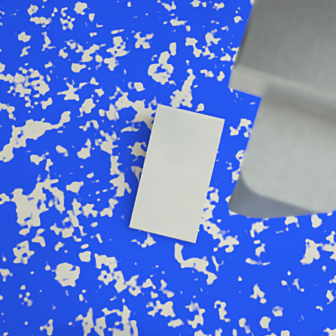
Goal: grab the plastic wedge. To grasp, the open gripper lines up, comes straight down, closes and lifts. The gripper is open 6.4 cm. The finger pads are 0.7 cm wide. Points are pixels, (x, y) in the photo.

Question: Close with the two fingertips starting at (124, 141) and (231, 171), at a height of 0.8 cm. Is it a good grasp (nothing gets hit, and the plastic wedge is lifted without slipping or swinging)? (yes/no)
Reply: yes
